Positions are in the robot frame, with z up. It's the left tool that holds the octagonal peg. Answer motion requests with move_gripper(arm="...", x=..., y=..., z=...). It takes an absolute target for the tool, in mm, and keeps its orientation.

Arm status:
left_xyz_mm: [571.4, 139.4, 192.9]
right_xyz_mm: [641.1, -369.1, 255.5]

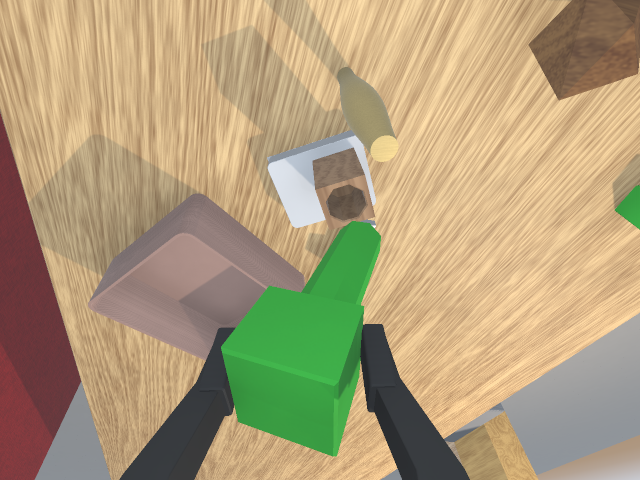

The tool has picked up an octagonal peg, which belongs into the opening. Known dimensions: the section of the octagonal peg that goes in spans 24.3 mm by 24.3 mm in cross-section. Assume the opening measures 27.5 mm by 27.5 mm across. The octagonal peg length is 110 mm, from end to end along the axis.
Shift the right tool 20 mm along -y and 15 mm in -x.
move_gripper(arm="right", x=626.1, y=-389.1, z=255.5)
